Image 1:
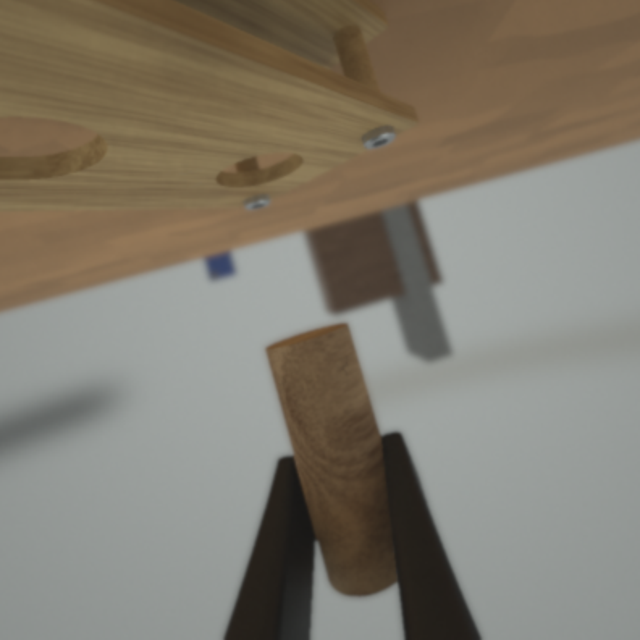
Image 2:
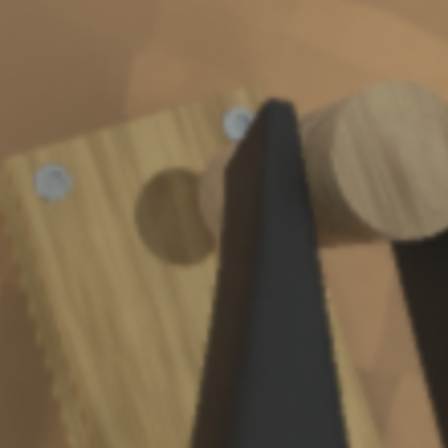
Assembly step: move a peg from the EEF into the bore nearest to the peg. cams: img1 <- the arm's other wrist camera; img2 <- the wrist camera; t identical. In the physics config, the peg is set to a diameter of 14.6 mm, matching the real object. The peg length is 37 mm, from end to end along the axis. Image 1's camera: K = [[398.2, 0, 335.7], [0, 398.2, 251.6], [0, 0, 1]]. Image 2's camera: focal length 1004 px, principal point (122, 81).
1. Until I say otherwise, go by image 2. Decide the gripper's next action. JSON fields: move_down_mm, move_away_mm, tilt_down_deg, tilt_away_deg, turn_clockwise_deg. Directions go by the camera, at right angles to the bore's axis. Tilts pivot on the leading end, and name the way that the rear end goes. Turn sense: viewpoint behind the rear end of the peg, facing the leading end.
{"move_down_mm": -0.1, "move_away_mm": 0.1, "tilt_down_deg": 0, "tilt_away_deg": 0, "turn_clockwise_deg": 0}
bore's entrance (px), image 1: (260, 171)
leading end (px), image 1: (306, 335)
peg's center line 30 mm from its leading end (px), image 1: (357, 515)
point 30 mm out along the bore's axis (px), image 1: (308, 339)
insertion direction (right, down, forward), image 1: [-0.28, -0.96, 0.08]
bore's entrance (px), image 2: (182, 215)
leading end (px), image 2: (253, 198)
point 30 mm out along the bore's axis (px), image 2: (256, 196)
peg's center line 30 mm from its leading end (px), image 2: (368, 167)
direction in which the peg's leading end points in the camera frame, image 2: [-0.25, 0.21, 0.95]
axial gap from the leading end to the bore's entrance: 29 mm
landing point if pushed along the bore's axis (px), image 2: (182, 216)
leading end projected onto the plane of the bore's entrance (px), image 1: (260, 171)
